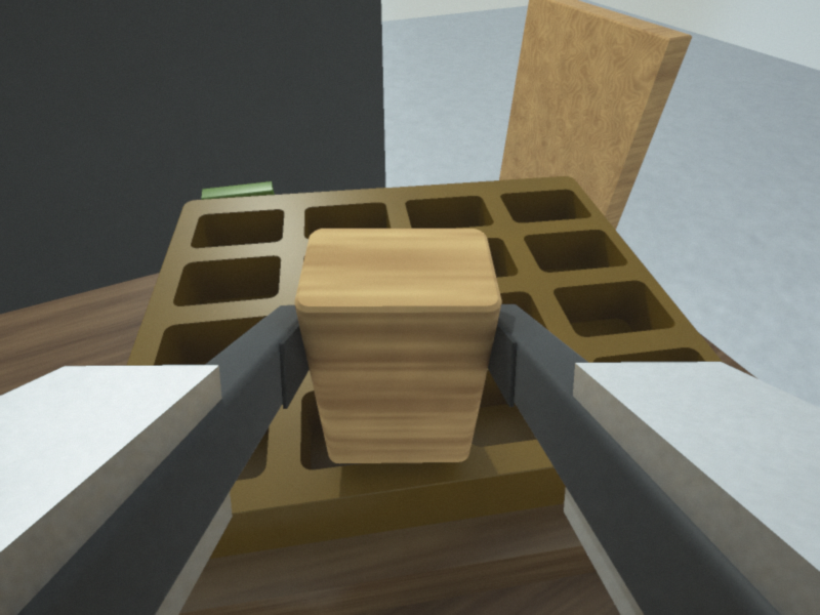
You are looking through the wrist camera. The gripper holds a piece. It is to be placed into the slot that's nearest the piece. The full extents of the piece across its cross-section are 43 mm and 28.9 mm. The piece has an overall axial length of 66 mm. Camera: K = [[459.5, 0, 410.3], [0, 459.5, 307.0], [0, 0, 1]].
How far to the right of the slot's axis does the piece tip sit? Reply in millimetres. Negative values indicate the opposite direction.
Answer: +10.6
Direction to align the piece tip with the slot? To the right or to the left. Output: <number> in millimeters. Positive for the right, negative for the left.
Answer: -10.6
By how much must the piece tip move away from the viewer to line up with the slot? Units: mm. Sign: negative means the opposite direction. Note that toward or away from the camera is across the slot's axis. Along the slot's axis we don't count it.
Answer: +5.2
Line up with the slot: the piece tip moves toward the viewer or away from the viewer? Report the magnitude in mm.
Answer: 5.2 mm away
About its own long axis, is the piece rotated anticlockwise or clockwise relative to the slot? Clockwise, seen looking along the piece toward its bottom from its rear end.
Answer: Clockwise
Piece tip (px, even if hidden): (399, 422)
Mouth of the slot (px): (366, 420)
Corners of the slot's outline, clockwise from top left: (301, 391), (423, 377), (439, 452), (300, 471)
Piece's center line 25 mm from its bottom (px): (398, 374)
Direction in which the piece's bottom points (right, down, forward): [-0.02, 0.71, 0.70]
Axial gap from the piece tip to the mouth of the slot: 6.5 mm
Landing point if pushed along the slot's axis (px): (399, 432)
